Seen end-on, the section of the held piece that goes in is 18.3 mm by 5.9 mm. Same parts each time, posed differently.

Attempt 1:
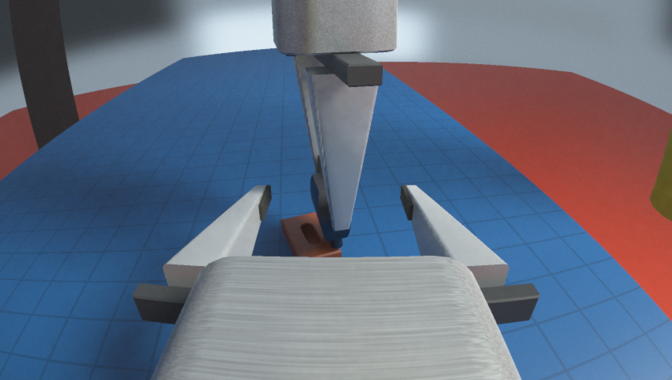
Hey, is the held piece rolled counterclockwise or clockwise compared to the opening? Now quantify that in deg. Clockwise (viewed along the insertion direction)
Clockwise, 10°
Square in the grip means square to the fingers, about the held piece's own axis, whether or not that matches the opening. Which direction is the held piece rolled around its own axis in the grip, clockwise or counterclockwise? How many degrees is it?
0°
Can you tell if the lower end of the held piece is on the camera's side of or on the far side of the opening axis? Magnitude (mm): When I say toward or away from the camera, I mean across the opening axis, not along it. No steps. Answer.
Camera's side, 7.7 mm
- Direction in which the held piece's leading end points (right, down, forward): [0.13, 0.90, 0.41]

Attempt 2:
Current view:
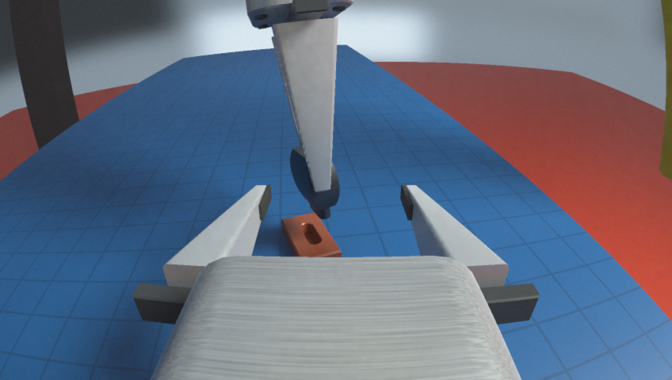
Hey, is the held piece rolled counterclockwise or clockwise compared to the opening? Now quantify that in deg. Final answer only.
Counterclockwise, 2°
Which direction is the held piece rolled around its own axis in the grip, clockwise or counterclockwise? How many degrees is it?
Counterclockwise, 12°
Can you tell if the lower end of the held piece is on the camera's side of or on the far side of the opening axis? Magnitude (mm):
Camera's side, 1.4 mm
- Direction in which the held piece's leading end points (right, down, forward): [0.16, 0.90, 0.39]

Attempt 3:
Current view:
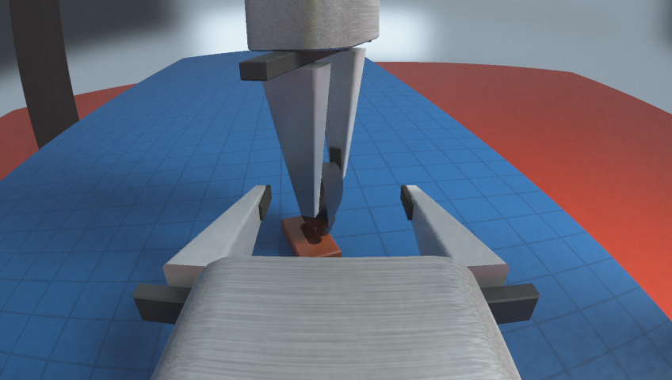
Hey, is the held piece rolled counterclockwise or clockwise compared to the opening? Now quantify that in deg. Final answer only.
Clockwise, 36°
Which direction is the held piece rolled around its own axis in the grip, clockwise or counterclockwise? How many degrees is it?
Counterclockwise, 5°
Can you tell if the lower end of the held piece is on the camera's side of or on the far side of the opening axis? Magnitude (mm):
Far side, 3.1 mm
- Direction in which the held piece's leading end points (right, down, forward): [0.09, 0.90, 0.43]
